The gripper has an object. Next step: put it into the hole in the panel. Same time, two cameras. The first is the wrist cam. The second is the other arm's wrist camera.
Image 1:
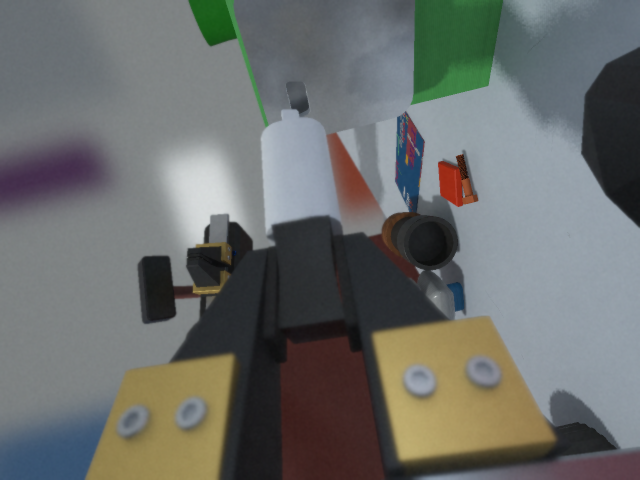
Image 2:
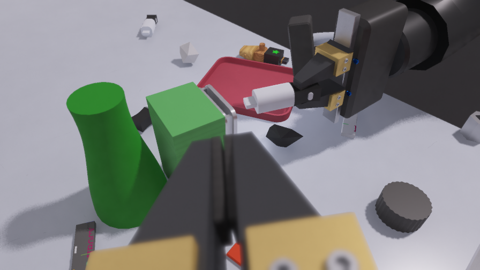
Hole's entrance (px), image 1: [298, 100]
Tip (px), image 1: [292, 122]
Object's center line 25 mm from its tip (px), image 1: [300, 187]
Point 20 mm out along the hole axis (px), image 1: [305, 125]
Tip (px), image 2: [244, 103]
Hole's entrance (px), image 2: [227, 114]
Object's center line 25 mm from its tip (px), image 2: [273, 98]
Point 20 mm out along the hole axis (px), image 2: [248, 106]
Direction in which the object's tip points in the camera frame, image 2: [-0.97, 0.22, -0.12]
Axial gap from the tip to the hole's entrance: 17 mm
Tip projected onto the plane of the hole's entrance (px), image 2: [227, 110]
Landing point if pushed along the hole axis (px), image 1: [288, 101]

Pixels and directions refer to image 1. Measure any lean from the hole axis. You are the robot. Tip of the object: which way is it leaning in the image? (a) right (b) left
a

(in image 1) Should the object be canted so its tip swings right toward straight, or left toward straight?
Left

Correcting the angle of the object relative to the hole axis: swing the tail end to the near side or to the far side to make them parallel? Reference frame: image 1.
Near side

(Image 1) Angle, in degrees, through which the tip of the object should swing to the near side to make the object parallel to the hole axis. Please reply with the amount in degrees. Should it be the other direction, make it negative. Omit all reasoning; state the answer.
-18

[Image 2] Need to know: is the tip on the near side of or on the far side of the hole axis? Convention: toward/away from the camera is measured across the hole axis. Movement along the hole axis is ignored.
Near side

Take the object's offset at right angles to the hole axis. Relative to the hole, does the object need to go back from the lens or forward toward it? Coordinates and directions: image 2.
Back from the lens, 2 mm.
